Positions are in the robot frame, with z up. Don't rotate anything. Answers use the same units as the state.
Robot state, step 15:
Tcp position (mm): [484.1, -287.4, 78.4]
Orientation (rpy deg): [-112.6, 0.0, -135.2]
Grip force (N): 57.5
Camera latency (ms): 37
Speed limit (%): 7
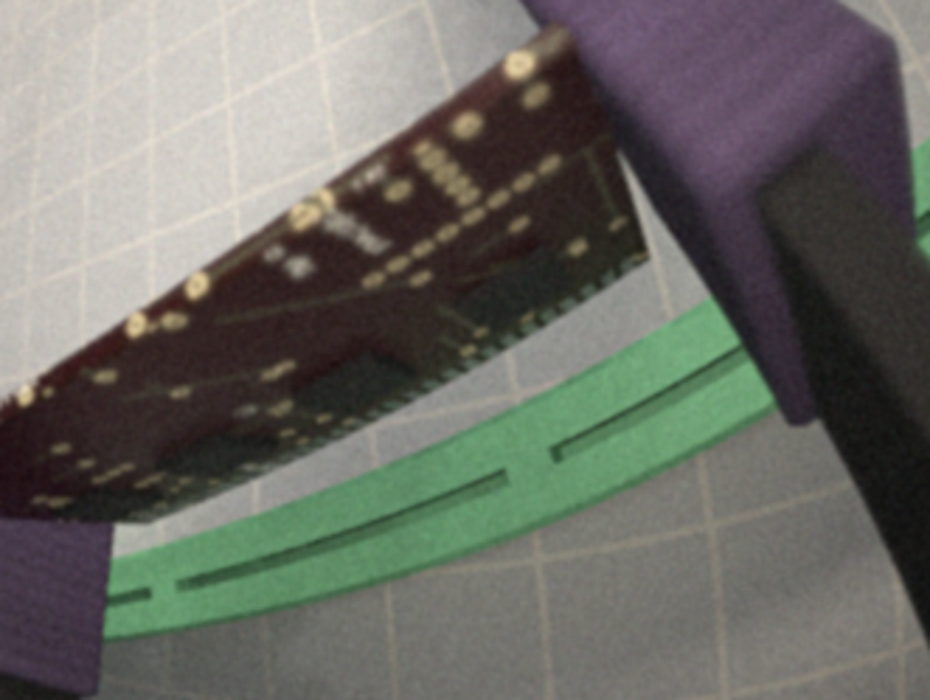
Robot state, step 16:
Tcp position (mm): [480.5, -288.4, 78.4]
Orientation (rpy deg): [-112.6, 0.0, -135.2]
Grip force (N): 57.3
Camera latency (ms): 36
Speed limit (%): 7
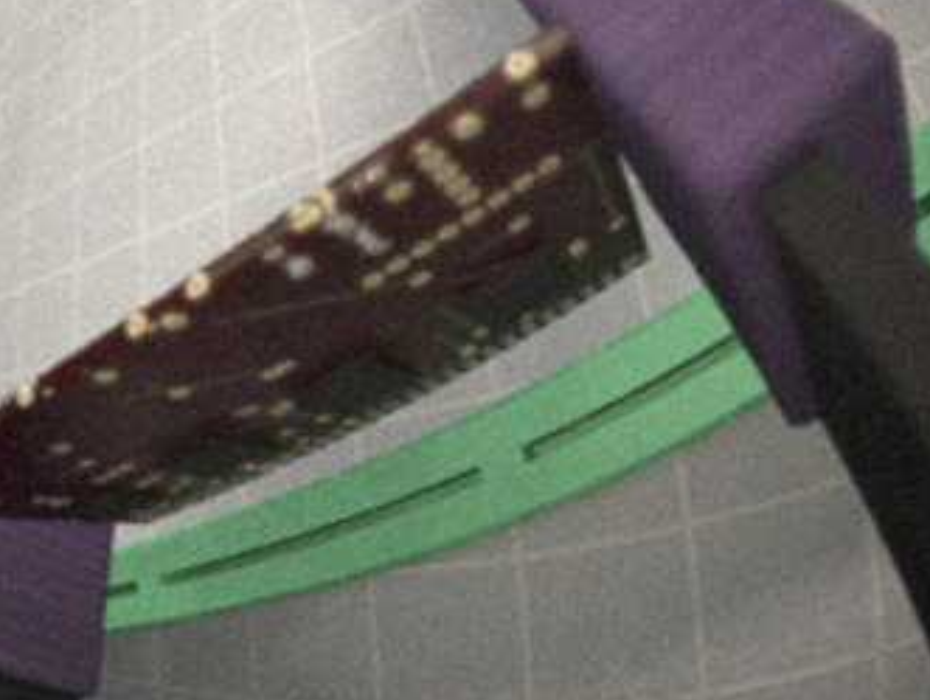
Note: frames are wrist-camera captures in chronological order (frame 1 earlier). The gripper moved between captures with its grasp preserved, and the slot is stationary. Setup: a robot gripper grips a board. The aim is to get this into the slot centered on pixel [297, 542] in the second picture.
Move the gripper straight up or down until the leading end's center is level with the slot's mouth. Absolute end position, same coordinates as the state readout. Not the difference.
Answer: [480.5, -288.4, 50.0]

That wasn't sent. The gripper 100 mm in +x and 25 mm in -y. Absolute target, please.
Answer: [580.5, -313.4, 78.4]

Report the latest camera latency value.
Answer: 36 ms
